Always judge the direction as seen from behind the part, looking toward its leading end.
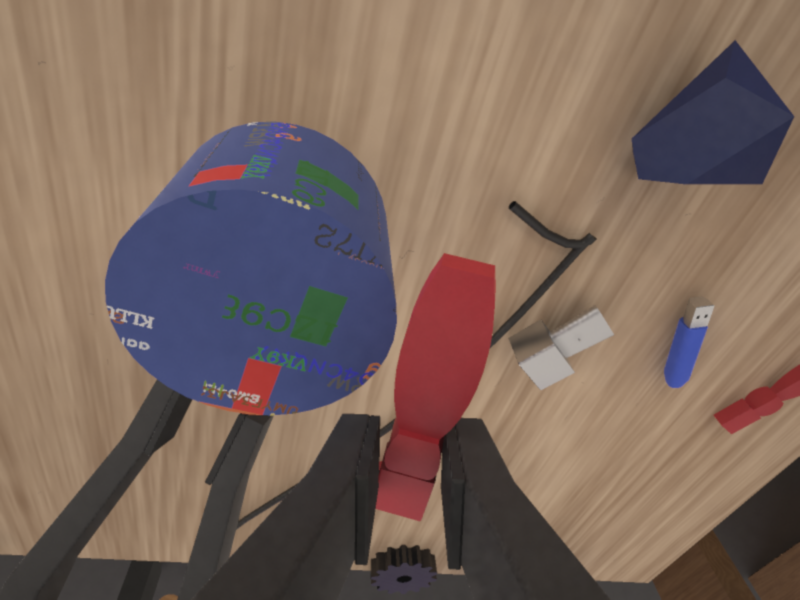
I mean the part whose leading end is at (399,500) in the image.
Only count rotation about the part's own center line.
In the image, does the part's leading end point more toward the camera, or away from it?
away
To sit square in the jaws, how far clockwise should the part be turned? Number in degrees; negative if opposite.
-9
